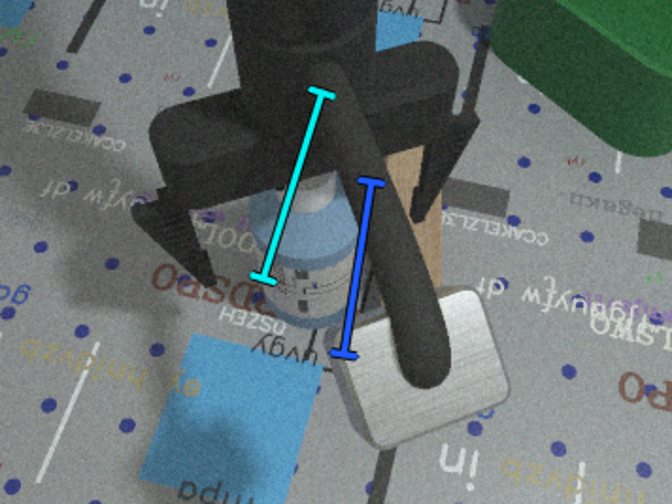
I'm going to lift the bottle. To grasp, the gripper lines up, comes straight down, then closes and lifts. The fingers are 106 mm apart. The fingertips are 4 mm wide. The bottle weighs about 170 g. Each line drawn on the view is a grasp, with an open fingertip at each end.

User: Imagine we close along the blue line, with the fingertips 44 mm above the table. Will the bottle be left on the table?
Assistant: Yes.
